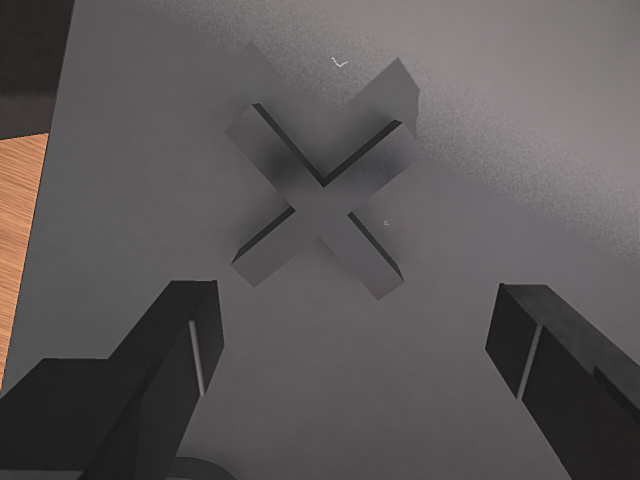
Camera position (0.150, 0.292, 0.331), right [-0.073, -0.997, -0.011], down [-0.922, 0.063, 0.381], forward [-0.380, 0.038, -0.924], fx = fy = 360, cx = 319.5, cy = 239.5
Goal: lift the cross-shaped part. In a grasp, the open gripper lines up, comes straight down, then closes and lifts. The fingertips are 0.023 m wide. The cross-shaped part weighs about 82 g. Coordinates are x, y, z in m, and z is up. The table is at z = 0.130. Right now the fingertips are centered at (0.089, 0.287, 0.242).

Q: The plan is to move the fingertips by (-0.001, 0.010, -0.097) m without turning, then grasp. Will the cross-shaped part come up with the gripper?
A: Yes.

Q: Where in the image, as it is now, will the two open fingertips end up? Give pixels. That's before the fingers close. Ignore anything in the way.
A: (249, 214) and (394, 215)

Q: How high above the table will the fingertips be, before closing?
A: 0.015 m

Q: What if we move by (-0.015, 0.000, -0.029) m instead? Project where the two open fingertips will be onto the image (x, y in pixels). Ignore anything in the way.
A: (247, 303) and (454, 305)

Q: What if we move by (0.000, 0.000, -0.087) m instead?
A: (265, 217) and (418, 219)
